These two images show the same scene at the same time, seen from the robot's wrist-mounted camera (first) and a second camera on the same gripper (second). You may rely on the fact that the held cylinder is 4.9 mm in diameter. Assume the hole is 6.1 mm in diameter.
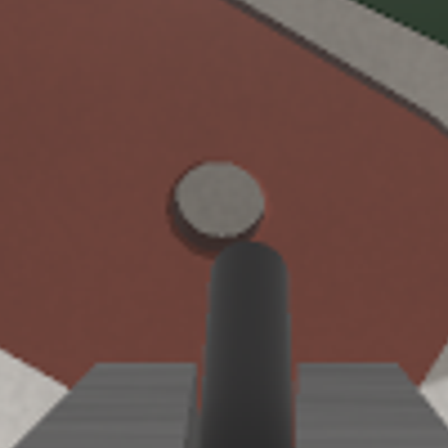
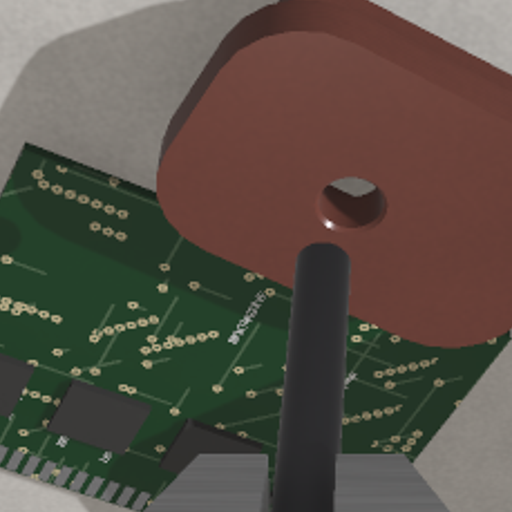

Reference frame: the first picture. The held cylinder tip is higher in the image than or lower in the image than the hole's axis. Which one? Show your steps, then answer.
Tip at (249, 278), hole at (218, 208)
Gap along the axis ≈ 10.8 mm
Pushed straight in, it lands at (254, 239)
Its miss has a component of 30.7 px down in the image
Scale that way ≈ 14.69 px/mm
Offset = 30.7 / 14.69 = 2.1 mm
Answer: lower
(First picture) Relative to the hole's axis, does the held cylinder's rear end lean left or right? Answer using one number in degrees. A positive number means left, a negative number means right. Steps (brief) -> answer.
Tip at (249, 278)
20 mm back along its center line: (247, 392)
If it were straight, that would be at (237, 368)
The difference has a component of 9.2 px right
At about 18.56 px/mm, that's 9.2 / 18.56 = 0.5 mm
Its rear end leans asin(0.5 / 20) = 1° that way, so its tip points left
Answer: -1
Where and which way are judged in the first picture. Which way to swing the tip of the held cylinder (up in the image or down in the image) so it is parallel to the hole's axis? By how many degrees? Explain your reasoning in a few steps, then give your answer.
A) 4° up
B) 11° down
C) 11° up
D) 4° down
Tip at (249, 278)
20 mm back along its center line: (247, 392)
If it were straight, that would be at (237, 368)
The difference has a component of 24.8 px down in the image
At about 17.96 px/mm, that's 24.8 / 17.96 = 1.4 mm
Its rear end leans asin(1.4 / 20) = 4° that way, so its tip points up in the image
Answer: D
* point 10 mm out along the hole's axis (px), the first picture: (211, 243)
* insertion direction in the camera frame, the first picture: [0.00, -0.15, 0.99]
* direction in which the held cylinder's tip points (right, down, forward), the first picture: [-0.03, -0.22, 0.97]
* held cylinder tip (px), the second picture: (323, 264)
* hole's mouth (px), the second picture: (351, 205)
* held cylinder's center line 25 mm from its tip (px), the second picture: (307, 462)
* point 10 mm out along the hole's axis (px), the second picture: (350, 275)
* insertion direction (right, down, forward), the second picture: [0.00, -0.66, 0.76]
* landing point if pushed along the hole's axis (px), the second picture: (325, 188)
